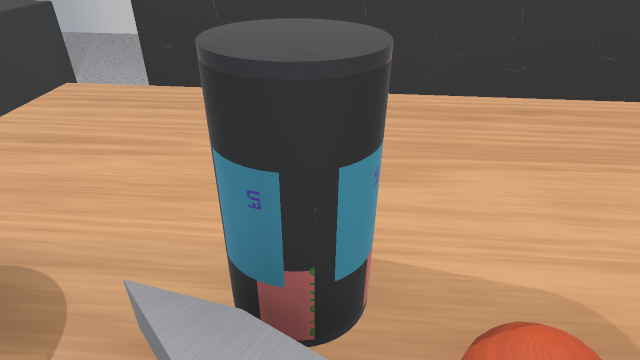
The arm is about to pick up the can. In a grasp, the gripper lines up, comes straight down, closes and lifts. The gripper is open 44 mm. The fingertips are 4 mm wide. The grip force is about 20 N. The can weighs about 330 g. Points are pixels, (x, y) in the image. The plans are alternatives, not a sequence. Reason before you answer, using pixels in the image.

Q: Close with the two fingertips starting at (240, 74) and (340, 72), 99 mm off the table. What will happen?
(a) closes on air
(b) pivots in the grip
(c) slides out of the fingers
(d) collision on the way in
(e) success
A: Way in: clear.
The fingers overlap it by 23 mm from their tips.
They meet a corner or a slope.
That's too steep for friction to hold.
Answer: c

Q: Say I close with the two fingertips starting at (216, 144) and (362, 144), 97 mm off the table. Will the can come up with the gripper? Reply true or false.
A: Way in: clear.
The fingers overlap it by 25 mm from their tips.
They meet a corner or a slope.
That's too steep for friction to hold.
Answer: false
